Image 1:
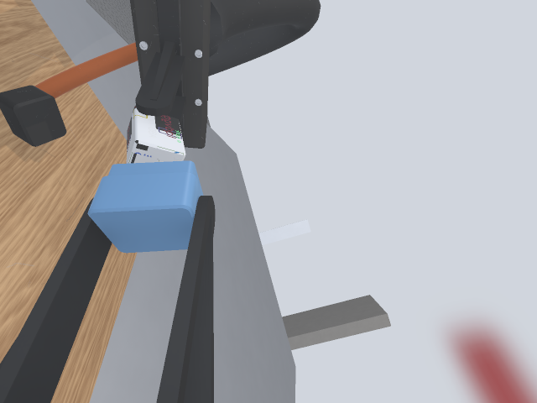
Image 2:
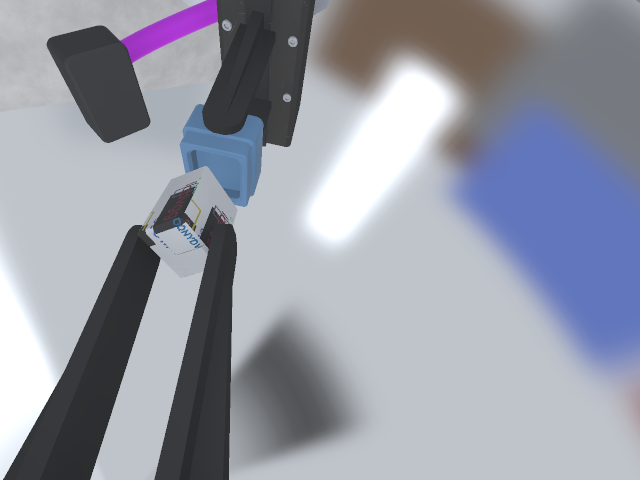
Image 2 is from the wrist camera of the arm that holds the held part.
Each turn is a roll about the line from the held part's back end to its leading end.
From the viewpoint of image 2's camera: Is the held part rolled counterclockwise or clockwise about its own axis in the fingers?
Counterclockwise
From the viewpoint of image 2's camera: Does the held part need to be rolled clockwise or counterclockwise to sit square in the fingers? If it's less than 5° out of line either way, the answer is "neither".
Clockwise
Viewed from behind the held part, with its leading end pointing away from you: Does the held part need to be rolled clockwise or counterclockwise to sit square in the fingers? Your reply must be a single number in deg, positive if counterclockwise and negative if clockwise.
-21
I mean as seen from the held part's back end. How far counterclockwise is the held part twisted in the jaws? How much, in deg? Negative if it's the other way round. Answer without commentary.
+21
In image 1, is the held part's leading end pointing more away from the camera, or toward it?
Toward
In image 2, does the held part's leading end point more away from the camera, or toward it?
Away
